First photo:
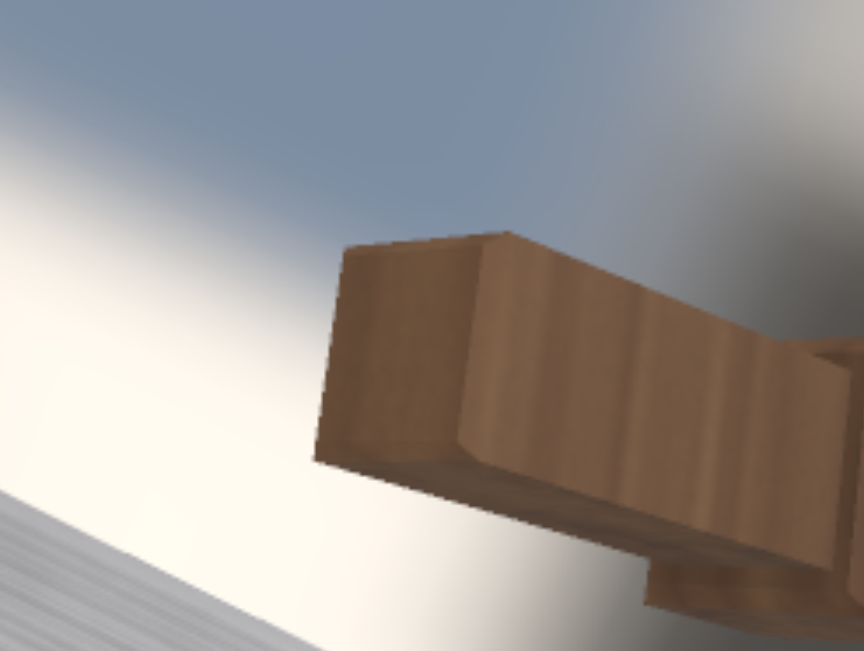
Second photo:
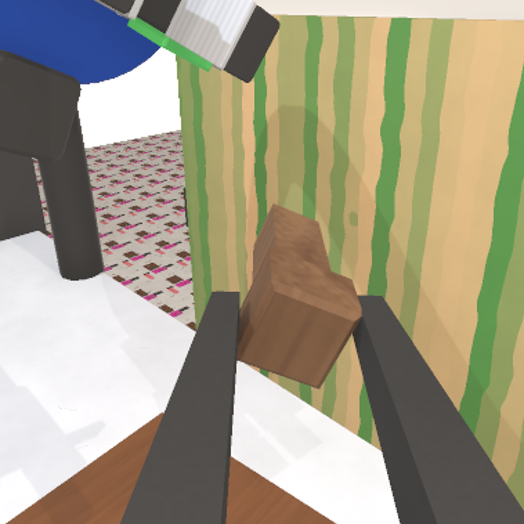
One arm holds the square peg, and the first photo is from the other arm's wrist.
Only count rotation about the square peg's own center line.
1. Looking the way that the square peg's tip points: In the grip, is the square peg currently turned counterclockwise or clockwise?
Clockwise
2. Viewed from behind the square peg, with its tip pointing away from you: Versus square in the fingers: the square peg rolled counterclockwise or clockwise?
Clockwise
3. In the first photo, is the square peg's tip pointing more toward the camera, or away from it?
Toward
